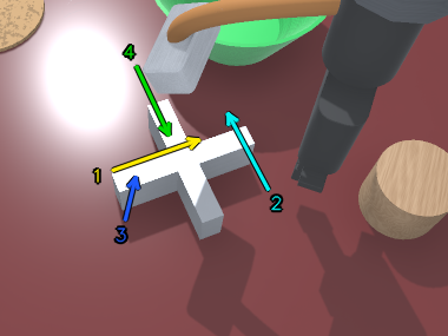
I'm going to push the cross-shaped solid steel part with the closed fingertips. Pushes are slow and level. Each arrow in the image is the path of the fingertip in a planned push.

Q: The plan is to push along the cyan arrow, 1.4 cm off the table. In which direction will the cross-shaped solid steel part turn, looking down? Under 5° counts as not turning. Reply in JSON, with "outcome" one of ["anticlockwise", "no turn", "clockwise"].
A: {"outcome": "anticlockwise"}
